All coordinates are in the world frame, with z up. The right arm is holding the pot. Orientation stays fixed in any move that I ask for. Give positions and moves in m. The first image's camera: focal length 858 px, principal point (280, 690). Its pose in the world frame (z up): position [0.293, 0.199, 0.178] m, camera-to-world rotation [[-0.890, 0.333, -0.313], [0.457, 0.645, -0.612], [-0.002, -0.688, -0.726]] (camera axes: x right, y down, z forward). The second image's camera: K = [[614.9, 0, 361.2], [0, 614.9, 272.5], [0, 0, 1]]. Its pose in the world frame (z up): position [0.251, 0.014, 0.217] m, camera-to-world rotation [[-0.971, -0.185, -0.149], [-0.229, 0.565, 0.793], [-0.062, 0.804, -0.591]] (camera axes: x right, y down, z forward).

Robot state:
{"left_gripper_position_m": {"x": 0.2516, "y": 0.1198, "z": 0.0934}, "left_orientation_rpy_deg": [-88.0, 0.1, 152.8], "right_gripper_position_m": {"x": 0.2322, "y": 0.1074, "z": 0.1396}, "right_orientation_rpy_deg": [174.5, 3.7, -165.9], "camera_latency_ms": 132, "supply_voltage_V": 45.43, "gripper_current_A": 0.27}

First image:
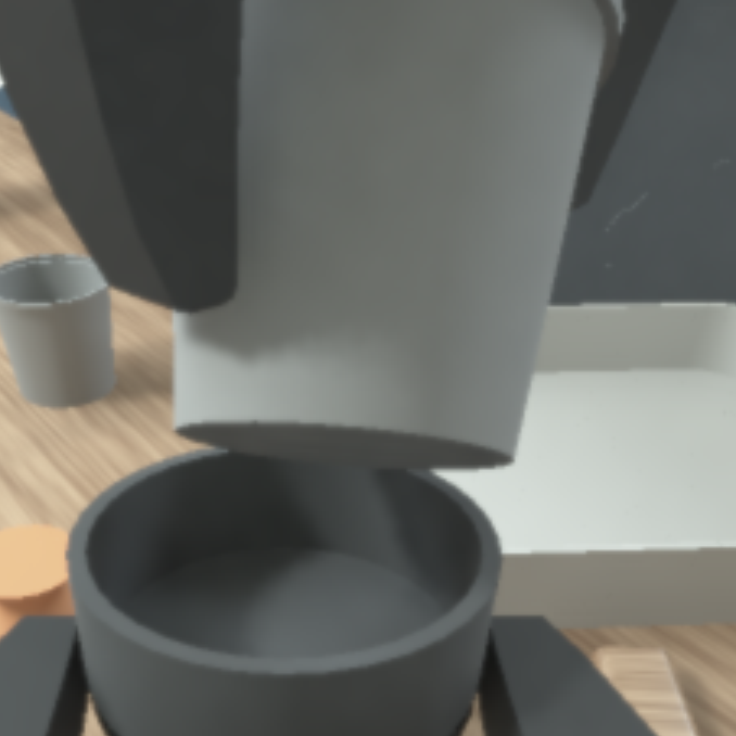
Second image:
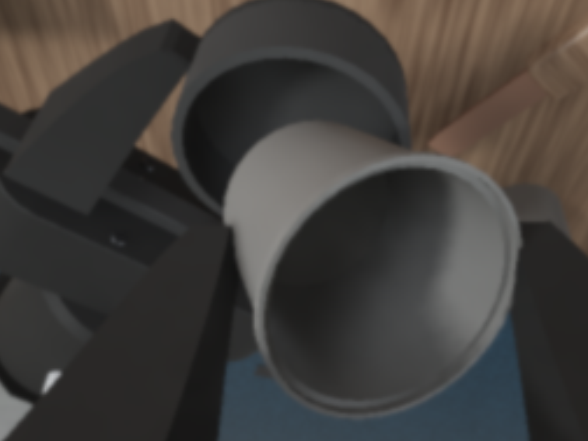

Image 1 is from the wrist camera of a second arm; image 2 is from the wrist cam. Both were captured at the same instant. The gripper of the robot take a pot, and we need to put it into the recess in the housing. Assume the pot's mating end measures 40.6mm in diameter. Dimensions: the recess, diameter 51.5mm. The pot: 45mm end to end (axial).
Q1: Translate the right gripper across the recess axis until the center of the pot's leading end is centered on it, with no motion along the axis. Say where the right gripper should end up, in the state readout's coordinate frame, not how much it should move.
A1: {"x": 0.2381, "y": 0.1035, "z": 0.1396}
